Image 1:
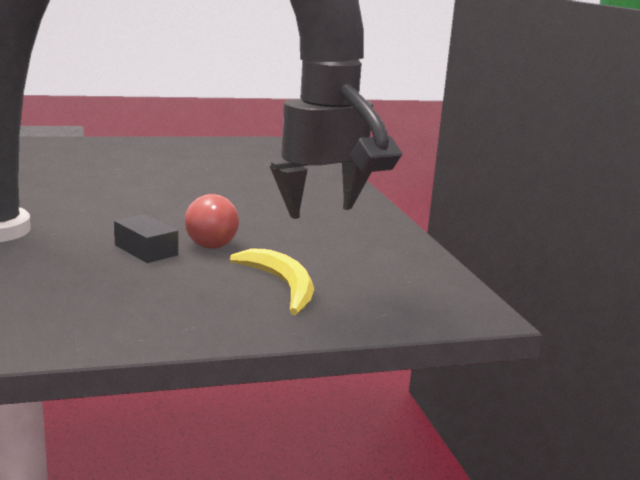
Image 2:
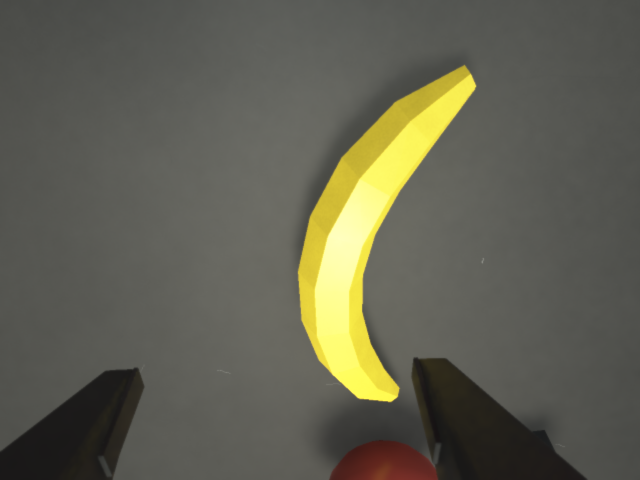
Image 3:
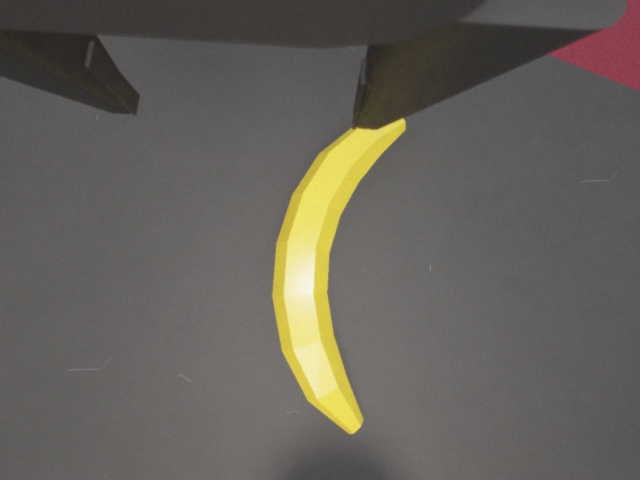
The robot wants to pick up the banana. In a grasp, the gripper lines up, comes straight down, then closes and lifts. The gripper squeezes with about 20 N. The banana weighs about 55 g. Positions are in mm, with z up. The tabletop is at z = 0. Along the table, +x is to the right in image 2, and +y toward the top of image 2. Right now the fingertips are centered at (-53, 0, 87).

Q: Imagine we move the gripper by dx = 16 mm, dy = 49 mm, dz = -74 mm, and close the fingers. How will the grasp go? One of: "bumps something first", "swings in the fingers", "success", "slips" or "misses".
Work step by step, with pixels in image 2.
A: Open fingertips: (231, 82) and (432, 76)
Their height above the table: 13 mm
Way in: clear.
Between the pads: nothing. They close 5 mm to the side of it.
Answer: misses

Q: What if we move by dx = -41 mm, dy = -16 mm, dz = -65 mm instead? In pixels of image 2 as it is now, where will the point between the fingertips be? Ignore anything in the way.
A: (177, 269)

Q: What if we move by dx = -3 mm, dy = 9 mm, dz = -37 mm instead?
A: (270, 253)

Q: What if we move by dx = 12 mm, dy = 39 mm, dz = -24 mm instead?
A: (325, 175)

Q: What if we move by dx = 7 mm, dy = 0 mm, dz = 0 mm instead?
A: (308, 371)

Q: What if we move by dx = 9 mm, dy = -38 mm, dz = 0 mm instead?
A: (315, 466)

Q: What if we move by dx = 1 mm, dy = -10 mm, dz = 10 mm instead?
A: (282, 437)
